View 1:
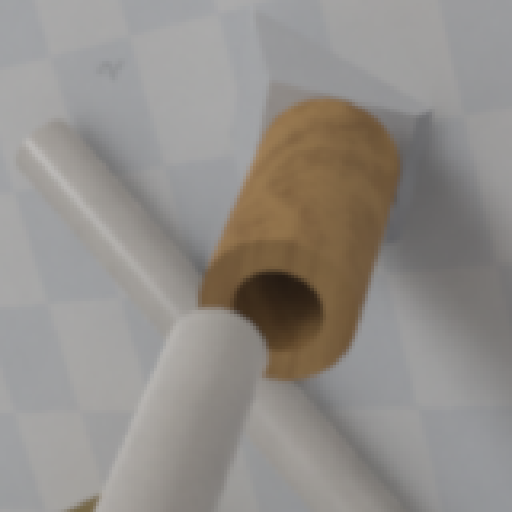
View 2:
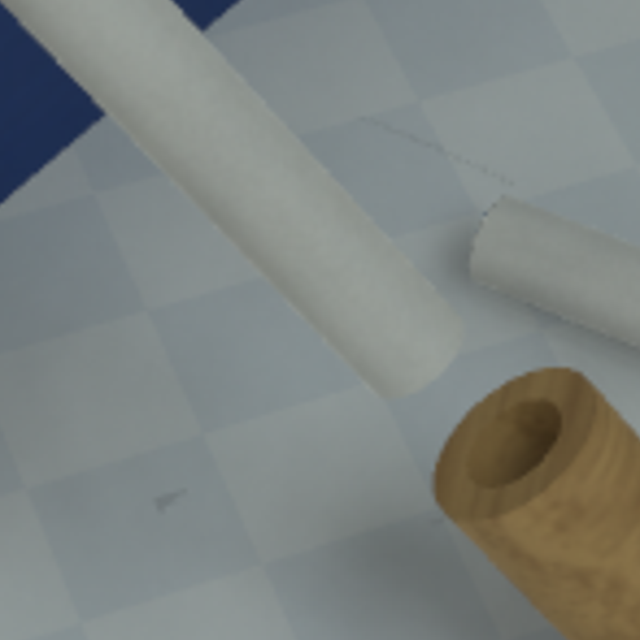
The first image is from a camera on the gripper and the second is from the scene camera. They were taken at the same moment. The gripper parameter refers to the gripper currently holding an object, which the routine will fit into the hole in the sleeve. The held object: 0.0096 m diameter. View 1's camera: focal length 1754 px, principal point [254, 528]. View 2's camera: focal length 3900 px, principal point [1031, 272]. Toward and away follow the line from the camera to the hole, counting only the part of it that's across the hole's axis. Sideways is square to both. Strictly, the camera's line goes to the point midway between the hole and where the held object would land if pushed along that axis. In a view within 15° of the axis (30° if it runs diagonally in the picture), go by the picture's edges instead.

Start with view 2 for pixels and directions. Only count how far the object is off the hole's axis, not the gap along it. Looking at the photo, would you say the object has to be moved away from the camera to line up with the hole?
Yes
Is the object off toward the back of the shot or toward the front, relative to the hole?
Toward the front
